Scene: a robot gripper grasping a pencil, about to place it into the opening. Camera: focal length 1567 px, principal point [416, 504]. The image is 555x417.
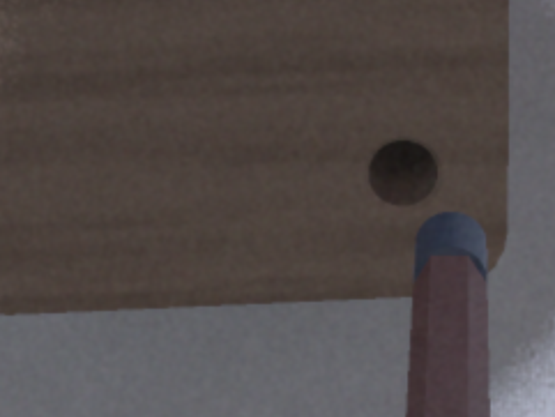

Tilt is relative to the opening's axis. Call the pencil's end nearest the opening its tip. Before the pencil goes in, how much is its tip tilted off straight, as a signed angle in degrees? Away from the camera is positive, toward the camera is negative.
-3°

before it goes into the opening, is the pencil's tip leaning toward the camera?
yes

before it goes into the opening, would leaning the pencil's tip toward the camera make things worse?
yes

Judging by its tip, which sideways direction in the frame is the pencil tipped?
Right

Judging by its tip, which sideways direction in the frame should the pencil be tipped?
Left

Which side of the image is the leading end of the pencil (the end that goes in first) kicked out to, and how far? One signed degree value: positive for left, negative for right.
-4°

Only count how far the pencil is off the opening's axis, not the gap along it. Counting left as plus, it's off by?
-4.4 mm

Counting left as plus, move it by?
4.4 mm
